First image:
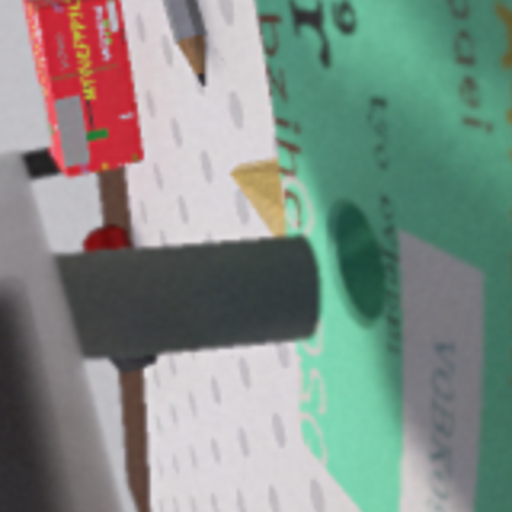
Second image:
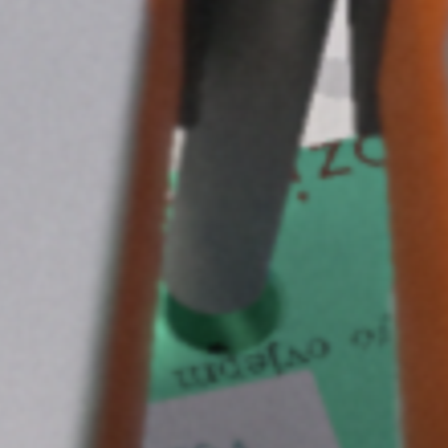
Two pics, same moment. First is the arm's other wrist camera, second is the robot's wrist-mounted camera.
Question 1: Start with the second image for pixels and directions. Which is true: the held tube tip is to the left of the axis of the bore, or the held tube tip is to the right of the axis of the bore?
Left

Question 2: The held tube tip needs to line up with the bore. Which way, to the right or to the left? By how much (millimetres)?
Right, 1.1 mm

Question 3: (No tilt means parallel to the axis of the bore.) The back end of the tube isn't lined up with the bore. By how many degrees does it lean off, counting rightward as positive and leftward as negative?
+6°

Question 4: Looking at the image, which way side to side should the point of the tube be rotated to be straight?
Right

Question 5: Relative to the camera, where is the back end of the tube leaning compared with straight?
Away from the camera

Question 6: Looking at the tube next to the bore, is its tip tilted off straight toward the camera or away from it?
Its tip is tilted off toward the camera.

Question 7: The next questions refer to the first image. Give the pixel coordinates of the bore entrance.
(354, 263)

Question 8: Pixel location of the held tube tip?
(303, 287)

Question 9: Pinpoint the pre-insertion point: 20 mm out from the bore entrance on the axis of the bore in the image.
(170, 312)

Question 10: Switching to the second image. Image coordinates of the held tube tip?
(213, 272)

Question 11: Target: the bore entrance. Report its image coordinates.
(222, 302)

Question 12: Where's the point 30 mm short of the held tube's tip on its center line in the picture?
(261, 46)

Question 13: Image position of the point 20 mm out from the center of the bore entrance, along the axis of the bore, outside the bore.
(229, 188)

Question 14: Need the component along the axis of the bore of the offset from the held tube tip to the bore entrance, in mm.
5.8 mm

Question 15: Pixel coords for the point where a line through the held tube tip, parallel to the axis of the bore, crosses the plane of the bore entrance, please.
(211, 302)

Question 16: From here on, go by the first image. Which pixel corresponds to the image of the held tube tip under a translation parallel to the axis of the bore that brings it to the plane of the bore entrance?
(353, 273)

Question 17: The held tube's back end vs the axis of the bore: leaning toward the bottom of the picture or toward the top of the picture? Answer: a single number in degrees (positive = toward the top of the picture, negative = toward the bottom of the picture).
9

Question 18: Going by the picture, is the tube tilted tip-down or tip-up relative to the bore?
tip-down

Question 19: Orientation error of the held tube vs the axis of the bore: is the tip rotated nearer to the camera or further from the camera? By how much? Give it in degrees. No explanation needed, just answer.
Nearer, 1 degree
